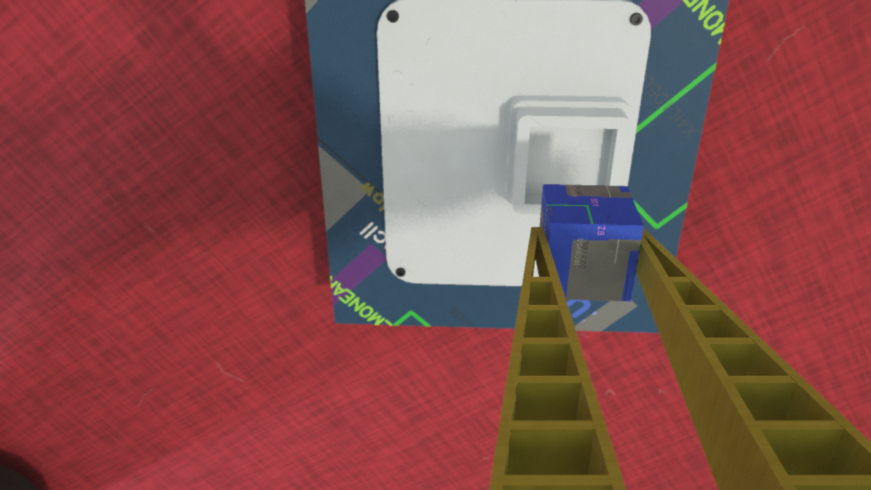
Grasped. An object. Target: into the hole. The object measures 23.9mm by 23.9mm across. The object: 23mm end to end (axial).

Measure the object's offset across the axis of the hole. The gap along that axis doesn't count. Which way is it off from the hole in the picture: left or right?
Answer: Left

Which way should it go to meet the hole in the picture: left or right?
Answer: Right

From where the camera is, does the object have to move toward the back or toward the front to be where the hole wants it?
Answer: front
